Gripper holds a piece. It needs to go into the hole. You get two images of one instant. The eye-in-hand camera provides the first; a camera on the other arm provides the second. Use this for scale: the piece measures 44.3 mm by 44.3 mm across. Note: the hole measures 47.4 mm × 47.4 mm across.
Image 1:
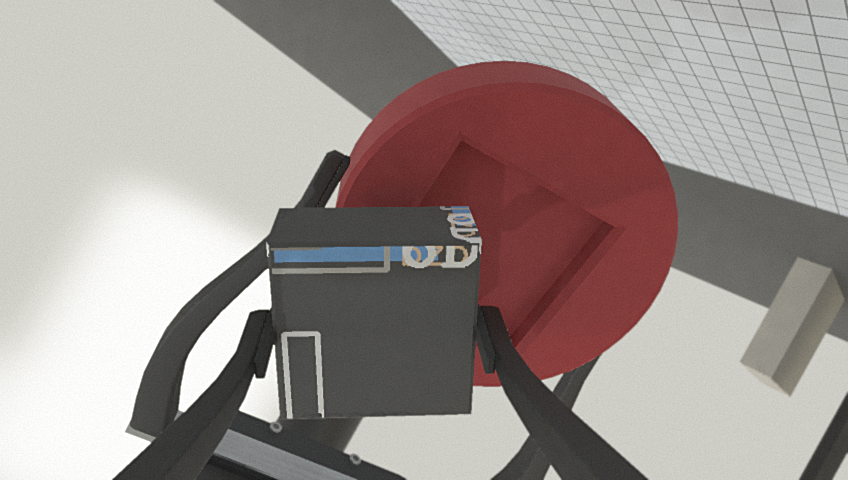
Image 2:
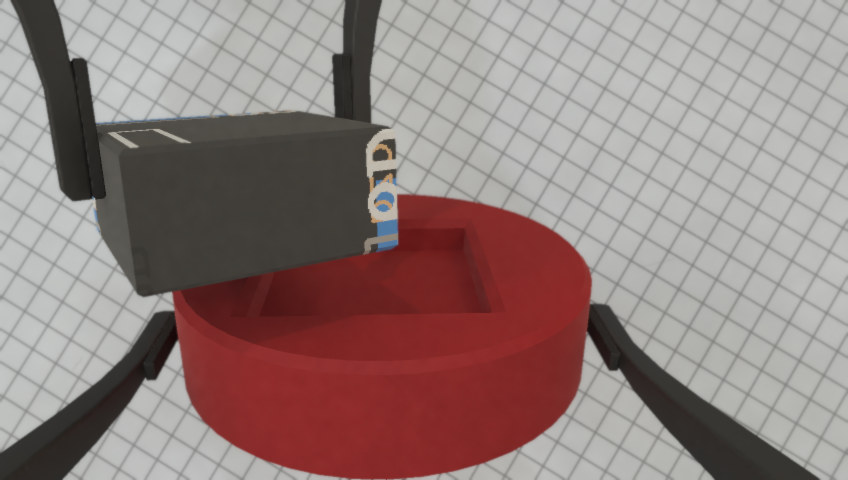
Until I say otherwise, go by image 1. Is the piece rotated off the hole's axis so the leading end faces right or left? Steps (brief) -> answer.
Leading end at (375, 289)
20 mm back along its center line: (375, 331)
If it were straight, that would be at (372, 338)
The difference has a component of 4.2 px right
At about 4.51 px/mm, that's 4.2 / 4.51 = 0.9 mm
Its rear end leans asin(0.9 / 20) = 3° that way, so its leading end points left
Final answer: Left
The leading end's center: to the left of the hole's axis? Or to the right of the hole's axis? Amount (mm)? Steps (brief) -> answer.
Leading end at (375, 289), hole at (489, 259)
Gap along the axis ≈ 11.4 mm
Pushed straight in, it lands at (376, 266)
Its miss has a component of 112.9 px left
Scale that way ≈ 3.79 px/mm
Offset = 112.9 / 3.79 = 29.8 mm
Final answer: Left, 29.8 mm
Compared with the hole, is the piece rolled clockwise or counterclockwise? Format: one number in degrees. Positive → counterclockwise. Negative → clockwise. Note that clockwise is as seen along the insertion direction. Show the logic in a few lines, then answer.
Across its leading end, its midline runs from (289, 290) to (460, 288)
Matched to the hole, that would run from (298, 251) to (447, 324)
So it's rolled about 30° counterclockwise
Final answer: 30
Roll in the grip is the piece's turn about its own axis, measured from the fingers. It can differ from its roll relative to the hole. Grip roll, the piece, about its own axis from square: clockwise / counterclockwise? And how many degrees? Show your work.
Across its leading end, its midline runs from (289, 290) to (460, 288)
Square in the fingers, that would run from (289, 290) to (460, 288)
So it's rolled about 0°
Final answer: 0°
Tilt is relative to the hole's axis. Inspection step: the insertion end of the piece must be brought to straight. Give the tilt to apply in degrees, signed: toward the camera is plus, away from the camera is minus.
5°
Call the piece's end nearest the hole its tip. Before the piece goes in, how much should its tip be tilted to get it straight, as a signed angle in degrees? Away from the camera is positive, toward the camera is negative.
-5°
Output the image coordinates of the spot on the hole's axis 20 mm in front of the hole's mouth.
(499, 302)
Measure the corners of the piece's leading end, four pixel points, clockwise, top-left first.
(283, 210), (463, 208), (456, 360), (294, 363)
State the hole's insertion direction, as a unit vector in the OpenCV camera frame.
[-0.02, -0.47, 0.88]
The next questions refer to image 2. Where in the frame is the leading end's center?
(239, 241)
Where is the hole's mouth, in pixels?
(371, 259)
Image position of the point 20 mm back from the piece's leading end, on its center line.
(229, 136)
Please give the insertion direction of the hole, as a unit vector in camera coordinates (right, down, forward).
[0.00, 0.93, 0.36]
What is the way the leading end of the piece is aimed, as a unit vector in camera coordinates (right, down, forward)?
[0.02, 0.96, 0.27]
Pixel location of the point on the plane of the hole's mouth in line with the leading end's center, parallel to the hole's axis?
(244, 294)
